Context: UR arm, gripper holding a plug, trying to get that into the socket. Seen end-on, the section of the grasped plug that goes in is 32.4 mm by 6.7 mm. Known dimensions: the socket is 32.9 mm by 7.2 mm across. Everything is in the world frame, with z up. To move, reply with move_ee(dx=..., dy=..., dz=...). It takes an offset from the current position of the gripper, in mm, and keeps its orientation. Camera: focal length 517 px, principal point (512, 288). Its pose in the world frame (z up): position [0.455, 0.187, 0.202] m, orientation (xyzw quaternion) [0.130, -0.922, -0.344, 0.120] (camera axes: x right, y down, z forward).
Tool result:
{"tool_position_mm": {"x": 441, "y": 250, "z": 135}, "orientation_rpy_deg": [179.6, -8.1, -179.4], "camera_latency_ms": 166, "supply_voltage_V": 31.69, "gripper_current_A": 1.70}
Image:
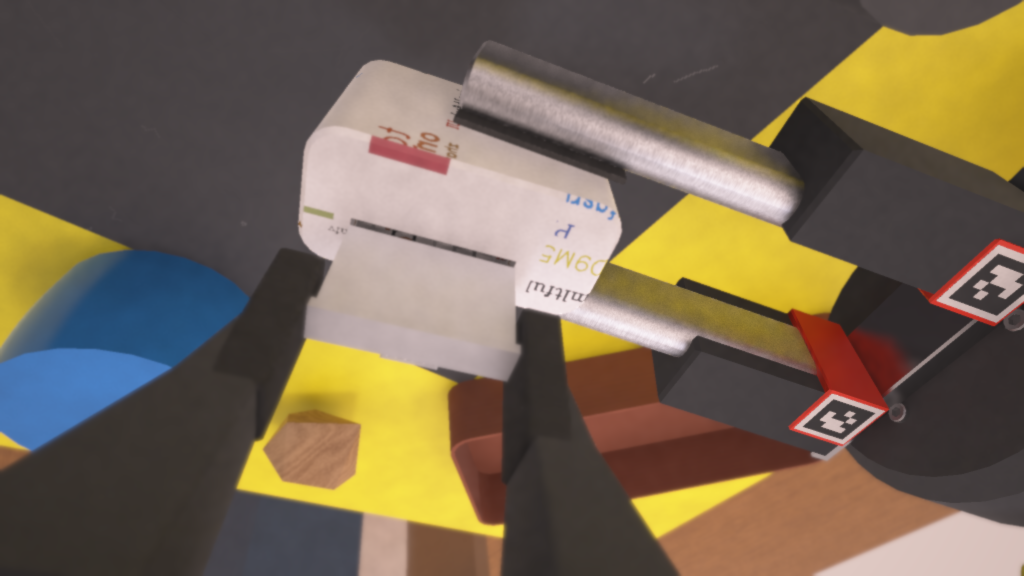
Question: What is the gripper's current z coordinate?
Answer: 135 mm
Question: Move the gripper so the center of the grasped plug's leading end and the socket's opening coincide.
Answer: move_ee(dx=0, dy=0, dz=-2)
